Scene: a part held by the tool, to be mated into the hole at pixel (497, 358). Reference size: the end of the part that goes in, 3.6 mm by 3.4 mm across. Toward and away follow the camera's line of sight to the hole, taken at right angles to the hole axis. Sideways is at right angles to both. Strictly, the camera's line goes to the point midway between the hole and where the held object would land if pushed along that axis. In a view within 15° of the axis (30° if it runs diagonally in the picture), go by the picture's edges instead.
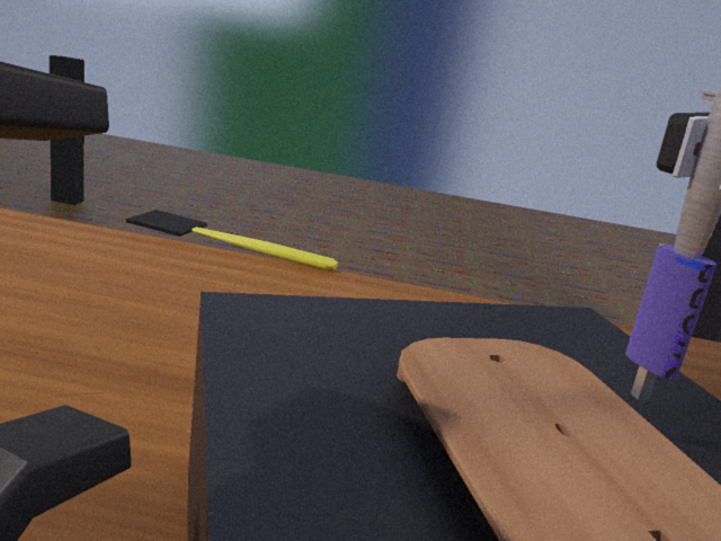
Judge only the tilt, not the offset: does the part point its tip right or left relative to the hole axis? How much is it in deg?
Right, 1°

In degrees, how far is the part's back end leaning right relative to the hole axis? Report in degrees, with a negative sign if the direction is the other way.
-1

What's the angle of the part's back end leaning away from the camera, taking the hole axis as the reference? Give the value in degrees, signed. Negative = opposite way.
-5

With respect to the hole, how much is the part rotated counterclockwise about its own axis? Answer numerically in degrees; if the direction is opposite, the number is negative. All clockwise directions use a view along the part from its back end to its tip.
20

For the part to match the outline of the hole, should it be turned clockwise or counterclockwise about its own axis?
Clockwise
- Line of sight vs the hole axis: 65°
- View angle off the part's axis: 61°
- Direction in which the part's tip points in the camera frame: [-0.09, 0.91, 0.39]
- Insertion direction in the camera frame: [-0.15, 0.93, 0.32]

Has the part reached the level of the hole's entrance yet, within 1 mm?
Yes
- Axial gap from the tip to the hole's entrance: 0.3 mm
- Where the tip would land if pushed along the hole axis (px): [639, 397]
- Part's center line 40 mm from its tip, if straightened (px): [704, 207]
